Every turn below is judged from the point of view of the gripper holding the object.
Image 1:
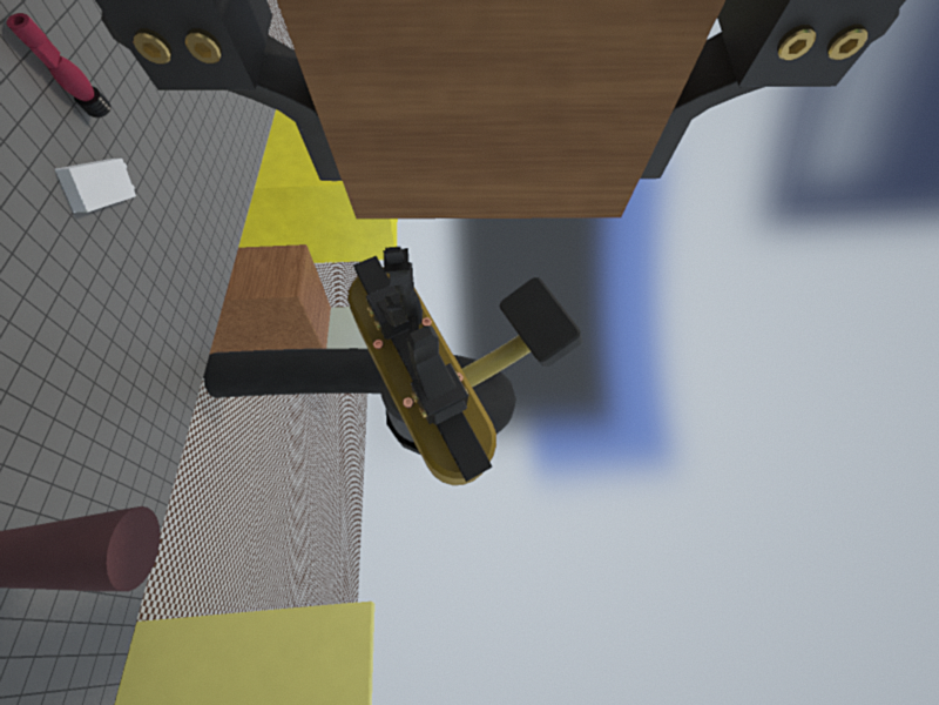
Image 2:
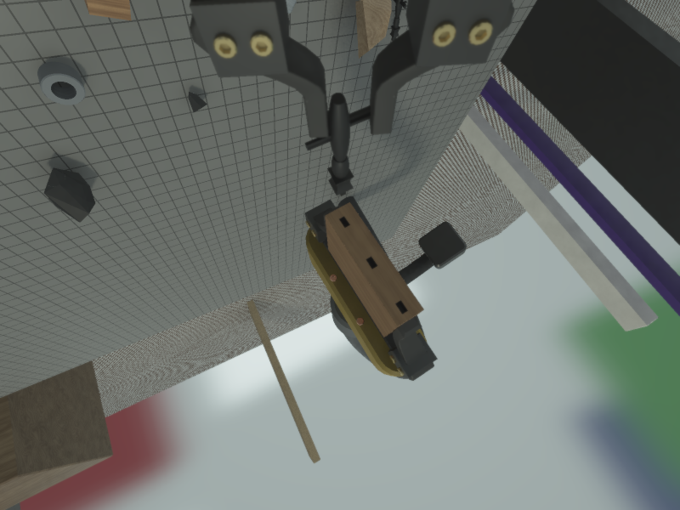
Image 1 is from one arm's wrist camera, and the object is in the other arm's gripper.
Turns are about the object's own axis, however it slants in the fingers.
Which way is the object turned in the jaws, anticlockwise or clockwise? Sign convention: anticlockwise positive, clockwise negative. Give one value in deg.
23

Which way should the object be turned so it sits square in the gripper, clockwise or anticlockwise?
Clockwise
